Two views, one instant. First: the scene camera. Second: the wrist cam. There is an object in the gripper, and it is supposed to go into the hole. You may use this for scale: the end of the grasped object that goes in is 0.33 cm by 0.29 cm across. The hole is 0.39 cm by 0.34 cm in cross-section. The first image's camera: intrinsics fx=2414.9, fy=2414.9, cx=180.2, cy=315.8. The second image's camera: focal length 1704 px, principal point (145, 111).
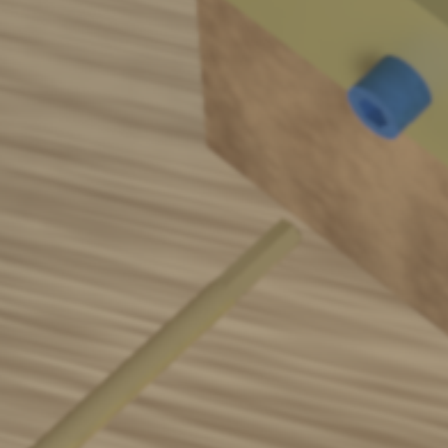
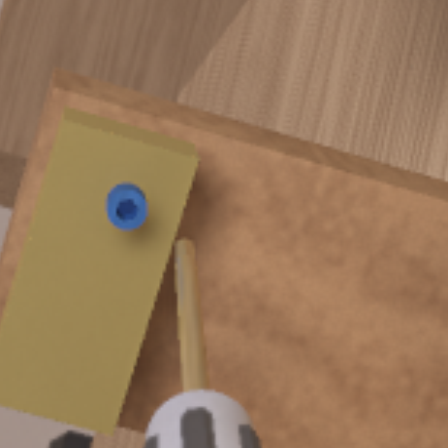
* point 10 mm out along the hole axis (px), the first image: (303, 178)
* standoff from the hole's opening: 11.2 mm
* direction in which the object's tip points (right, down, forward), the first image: [0.69, -0.63, 0.35]
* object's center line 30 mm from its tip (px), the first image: (78, 426)

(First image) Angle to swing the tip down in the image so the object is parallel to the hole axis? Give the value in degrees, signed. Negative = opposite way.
-1

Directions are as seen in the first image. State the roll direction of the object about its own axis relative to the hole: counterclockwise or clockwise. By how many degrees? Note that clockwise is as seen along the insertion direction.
Unclear from this view: probably between 12° clockwise and 21° counterclockwise. A closer look or another angle would help.
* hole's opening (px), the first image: (372, 113)

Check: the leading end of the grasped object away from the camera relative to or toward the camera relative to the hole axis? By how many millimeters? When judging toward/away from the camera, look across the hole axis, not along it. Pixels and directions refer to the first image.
away, 8.7 mm
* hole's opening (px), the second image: (127, 210)
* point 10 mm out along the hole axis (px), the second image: (129, 226)
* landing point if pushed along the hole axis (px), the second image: (179, 228)
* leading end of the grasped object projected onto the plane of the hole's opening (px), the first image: (366, 158)
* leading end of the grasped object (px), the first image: (291, 230)

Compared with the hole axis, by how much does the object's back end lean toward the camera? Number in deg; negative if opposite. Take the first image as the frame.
2

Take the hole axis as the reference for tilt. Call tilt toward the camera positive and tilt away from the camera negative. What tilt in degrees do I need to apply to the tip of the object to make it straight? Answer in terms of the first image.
+2°
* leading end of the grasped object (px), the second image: (184, 247)
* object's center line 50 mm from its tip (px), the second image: (193, 351)
